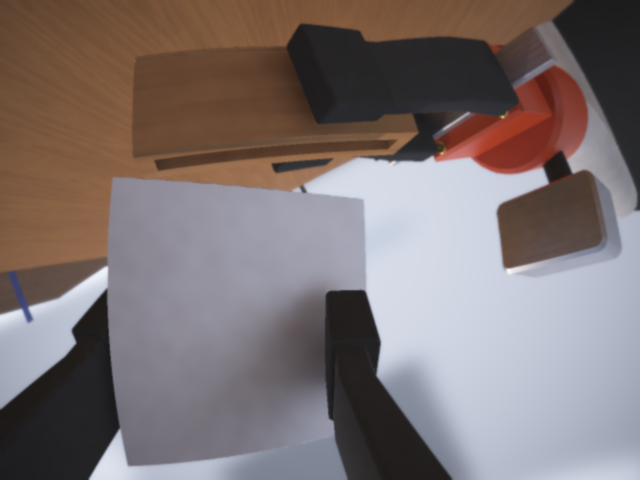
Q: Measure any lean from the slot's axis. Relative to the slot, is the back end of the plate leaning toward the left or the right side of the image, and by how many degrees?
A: Toward the left side, 11 degrees

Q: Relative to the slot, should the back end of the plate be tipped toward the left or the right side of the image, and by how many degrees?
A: Toward the right side, 11 degrees

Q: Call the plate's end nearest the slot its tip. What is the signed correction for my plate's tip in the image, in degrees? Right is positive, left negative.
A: -11°

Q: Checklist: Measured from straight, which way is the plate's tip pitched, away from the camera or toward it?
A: The tip is pitched 3° toward the camera.

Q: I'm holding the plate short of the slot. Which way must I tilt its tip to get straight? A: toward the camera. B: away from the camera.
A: B

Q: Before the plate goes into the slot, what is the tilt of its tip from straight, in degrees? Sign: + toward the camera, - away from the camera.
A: +3°

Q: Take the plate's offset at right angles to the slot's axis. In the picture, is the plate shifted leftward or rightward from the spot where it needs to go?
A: It's shifted leftward.

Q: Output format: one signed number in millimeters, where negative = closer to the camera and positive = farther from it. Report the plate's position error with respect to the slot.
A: -1.1

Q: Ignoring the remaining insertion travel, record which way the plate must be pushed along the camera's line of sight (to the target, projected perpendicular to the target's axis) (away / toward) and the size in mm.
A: Away, 1.1 mm
